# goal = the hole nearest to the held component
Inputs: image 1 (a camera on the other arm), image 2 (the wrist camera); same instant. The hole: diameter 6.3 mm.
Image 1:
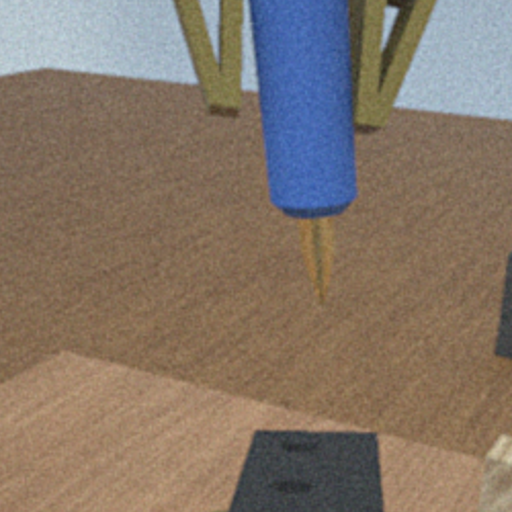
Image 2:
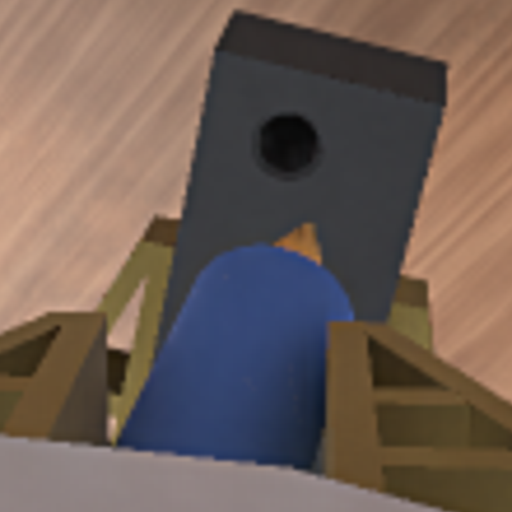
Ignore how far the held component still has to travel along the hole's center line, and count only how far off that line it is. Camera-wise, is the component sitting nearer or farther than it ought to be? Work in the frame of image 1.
farther
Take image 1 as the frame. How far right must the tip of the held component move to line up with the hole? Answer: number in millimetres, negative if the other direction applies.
-4.1
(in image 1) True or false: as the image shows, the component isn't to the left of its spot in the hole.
True
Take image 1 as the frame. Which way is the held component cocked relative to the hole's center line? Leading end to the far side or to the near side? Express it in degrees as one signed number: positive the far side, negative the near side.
7
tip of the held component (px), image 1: [322, 303]
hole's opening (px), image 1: [300, 444]
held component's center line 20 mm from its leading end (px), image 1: [311, 174]
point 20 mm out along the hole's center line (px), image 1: [298, 334]
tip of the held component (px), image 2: [309, 226]
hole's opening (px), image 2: [287, 145]
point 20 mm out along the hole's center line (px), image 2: [266, 214]
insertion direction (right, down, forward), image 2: [0.08, -0.46, 0.88]
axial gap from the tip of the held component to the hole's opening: 25.0 mm
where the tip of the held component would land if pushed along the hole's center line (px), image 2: [330, 137]
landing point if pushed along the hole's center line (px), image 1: [322, 441]
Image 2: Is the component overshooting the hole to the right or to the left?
right
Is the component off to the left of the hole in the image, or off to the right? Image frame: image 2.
It's off to the right.
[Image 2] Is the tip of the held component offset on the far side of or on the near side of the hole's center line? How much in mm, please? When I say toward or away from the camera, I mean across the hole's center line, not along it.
near side, 2.0 mm
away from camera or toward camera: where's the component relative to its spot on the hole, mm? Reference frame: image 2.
toward camera, 2.0 mm
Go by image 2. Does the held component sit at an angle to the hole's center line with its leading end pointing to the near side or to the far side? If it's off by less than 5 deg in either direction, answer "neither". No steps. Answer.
near side
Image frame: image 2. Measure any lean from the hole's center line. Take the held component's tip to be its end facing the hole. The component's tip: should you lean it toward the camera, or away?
away
